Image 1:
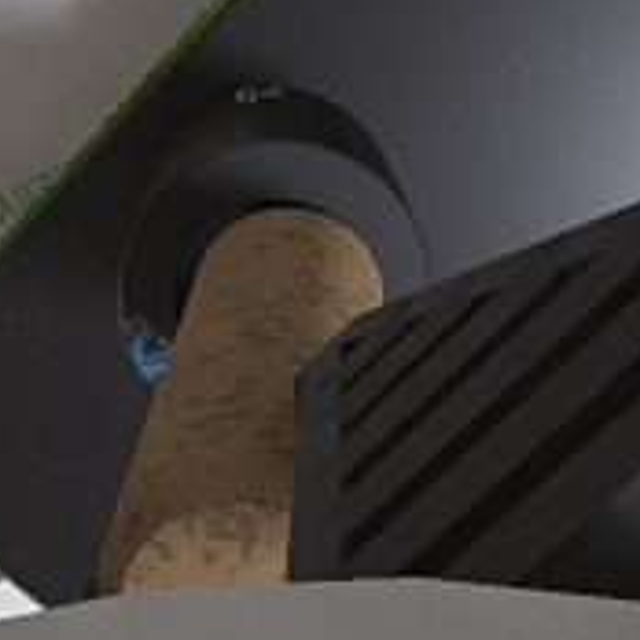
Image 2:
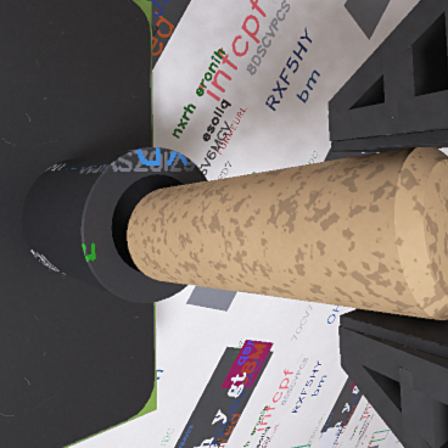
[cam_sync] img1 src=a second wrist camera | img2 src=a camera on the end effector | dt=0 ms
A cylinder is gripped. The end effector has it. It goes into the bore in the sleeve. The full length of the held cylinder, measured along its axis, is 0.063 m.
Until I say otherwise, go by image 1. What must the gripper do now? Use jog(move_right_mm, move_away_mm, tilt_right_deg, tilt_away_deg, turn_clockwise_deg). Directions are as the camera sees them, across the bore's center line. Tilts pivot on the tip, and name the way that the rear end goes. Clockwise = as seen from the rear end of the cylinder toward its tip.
jog(-1.5, 1.4, 4, -3, 0)
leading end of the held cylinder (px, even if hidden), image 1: (288, 293)
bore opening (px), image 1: (274, 299)
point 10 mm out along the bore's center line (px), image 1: (275, 326)
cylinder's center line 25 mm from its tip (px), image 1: (276, 384)
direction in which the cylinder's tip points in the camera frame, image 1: [0.10, -0.44, 0.89]
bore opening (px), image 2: (158, 223)
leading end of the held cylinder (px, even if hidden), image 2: (164, 233)
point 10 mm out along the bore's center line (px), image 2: (183, 226)
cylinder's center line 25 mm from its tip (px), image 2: (238, 232)
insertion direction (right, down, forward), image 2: [-0.66, 0.06, 0.75]
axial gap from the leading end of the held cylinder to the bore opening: 0.28 cm
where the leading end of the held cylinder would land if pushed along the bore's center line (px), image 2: (158, 232)
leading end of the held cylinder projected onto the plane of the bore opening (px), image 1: (288, 286)
